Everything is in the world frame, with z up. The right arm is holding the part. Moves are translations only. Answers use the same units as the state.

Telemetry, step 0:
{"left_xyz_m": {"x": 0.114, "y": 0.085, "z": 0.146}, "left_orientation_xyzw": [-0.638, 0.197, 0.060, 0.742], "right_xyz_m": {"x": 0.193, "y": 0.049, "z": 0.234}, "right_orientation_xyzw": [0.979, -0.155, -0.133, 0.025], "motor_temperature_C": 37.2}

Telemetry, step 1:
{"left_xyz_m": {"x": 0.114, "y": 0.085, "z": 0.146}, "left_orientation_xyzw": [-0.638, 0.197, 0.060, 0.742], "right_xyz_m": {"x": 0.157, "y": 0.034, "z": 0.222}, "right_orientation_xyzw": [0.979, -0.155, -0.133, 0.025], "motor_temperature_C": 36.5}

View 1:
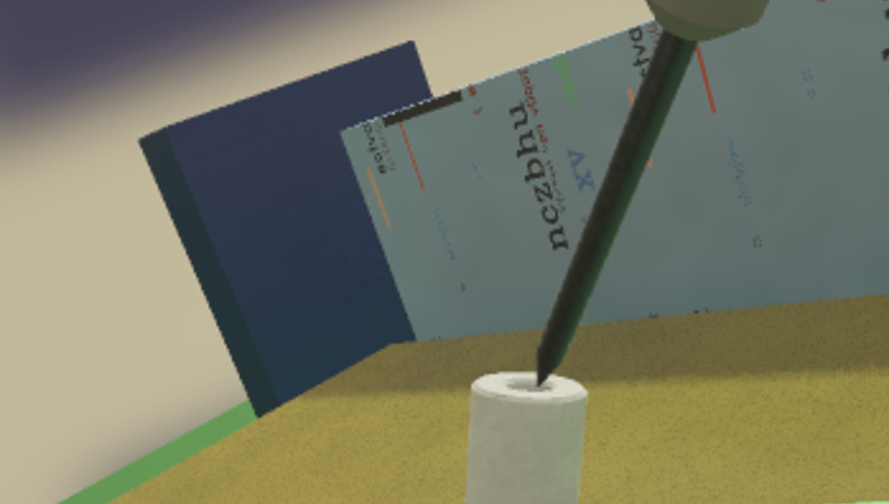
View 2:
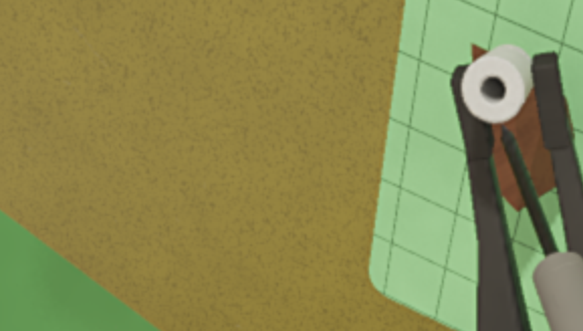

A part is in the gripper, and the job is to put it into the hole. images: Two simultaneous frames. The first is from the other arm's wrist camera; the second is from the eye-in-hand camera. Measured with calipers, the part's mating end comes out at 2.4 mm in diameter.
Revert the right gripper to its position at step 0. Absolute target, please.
{"x": 0.193, "y": 0.049, "z": 0.234}
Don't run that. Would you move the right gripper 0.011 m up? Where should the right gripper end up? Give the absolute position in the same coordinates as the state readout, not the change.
{"x": 0.157, "y": 0.034, "z": 0.233}
